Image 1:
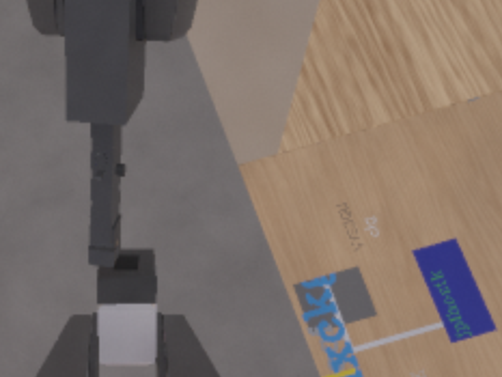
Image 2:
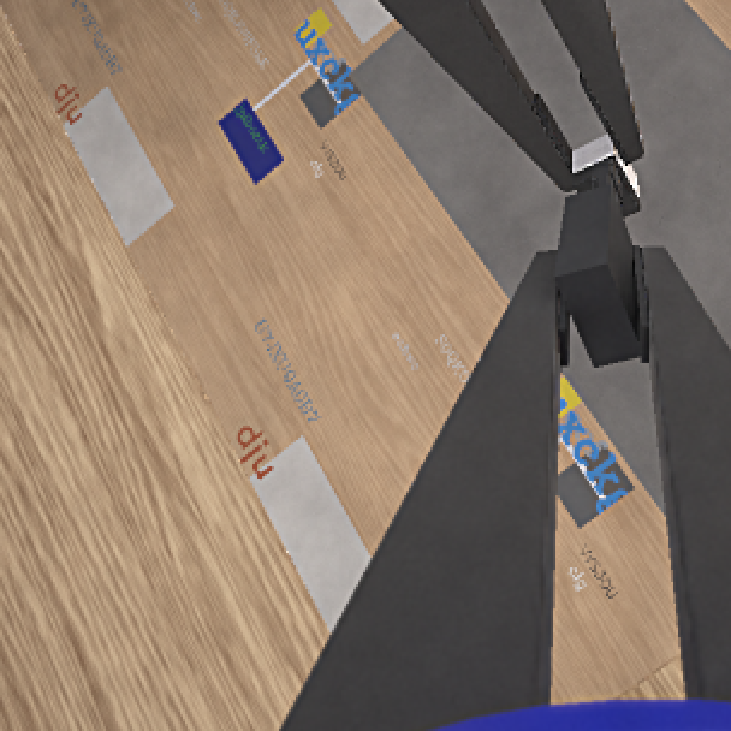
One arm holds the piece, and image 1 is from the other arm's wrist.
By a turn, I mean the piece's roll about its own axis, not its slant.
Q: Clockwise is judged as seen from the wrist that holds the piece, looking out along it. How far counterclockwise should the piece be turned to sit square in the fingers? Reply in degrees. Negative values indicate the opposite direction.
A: -17
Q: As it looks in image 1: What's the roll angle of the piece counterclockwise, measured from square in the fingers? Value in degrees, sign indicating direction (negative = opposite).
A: 17
